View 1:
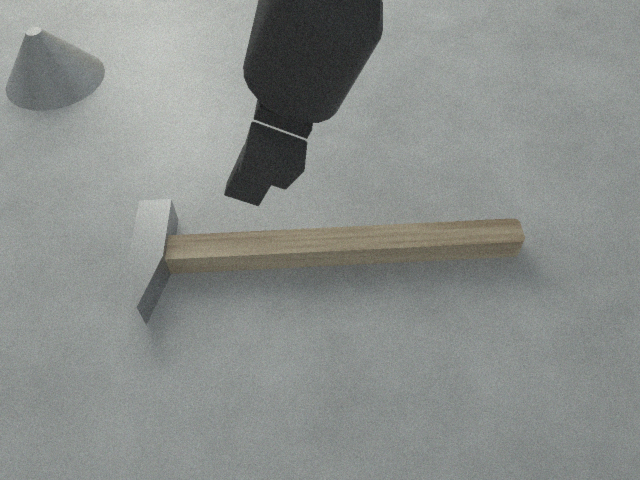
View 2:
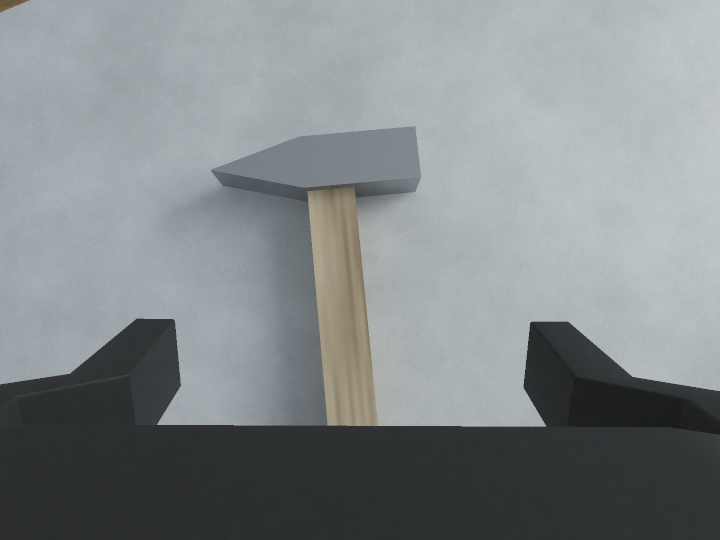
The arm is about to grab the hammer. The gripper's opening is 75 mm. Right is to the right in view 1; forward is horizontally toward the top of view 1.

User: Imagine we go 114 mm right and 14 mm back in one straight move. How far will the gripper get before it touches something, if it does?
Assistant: All the way
